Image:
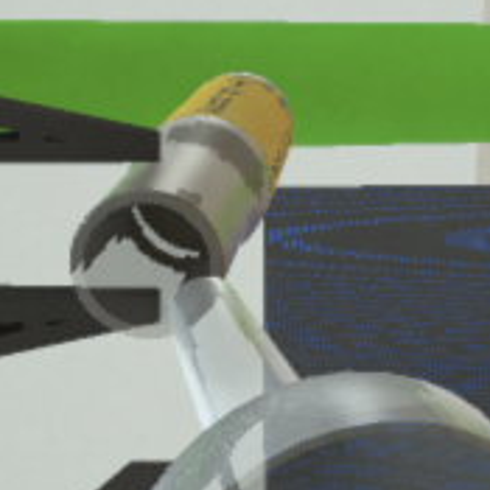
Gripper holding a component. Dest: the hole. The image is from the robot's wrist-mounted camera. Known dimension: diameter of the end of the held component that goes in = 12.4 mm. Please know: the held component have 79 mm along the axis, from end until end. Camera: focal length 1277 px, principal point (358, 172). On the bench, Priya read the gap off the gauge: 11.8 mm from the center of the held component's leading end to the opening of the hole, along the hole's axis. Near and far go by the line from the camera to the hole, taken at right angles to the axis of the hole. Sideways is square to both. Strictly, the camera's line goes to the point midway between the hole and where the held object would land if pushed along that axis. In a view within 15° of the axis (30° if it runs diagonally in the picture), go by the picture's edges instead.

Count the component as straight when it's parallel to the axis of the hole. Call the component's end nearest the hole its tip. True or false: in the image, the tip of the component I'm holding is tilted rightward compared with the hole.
False
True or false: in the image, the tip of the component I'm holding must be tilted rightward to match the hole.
True
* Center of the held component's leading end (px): (204, 312)
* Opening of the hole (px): (146, 265)
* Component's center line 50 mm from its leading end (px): (287, 475)
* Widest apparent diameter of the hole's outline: 129 px
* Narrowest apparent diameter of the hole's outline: 122 px
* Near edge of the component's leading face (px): (221, 279)
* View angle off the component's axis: 20°
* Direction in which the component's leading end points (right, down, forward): [-0.27, -0.21, 0.94]
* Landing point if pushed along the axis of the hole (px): (216, 287)
